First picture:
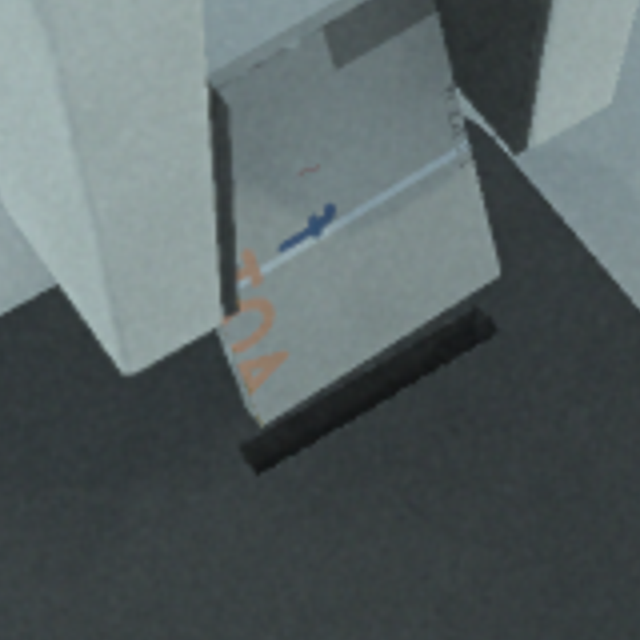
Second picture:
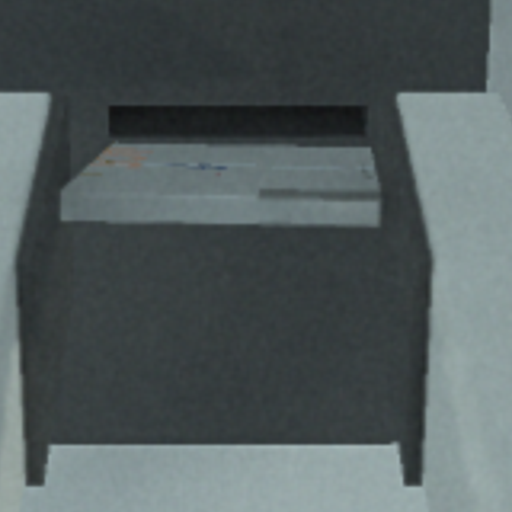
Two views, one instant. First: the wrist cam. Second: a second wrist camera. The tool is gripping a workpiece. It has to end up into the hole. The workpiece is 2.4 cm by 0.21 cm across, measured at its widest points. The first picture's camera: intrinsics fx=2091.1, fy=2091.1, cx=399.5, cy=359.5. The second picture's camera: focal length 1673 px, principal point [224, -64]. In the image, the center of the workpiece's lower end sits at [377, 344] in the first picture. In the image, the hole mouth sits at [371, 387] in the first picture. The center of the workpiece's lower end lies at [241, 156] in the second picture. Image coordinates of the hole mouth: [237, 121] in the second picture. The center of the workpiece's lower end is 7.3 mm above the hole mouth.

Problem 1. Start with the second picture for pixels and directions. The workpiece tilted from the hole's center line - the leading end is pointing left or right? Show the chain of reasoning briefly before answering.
Leading end at [241, 156]
30 mm back along its center line: [221, 206]
If it were straight, that would be at [245, 338]
The difference has a component of 21.3 px left
At about 13.2 px/mm, that's 21.3 / 13.2 = 1.6 mm
Its back end leans asin(1.6 / 30) = 3° that way, so its leading end points right
Answer: right

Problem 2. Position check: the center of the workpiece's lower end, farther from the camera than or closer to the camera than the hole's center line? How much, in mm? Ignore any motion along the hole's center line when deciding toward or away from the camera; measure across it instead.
0.0 mm

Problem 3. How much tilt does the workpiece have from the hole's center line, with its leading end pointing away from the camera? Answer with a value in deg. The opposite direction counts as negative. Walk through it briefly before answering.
Leading end at [241, 156]
30 mm back along its center line: [221, 206]
If it were straight, that would be at [245, 338]
The difference has a component of 119.3 px closer to the camera
At about 11.52 px/mm, that's 119.3 / 11.52 = 10.4 mm
Its back end leans asin(10.4 / 30) = 20° that way, so its leading end points farther from the camera
Answer: 20
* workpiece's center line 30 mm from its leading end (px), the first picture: [288, 62]
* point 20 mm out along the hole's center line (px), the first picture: [379, 265]
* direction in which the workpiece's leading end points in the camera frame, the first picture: [0.21, 0.67, 0.71]
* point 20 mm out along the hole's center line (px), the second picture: [238, 224]
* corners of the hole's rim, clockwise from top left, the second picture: [108, 107], [366, 107], [365, 136], [108, 136]
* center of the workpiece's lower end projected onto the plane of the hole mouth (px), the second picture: [240, 121]
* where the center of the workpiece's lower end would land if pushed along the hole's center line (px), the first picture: [374, 385]
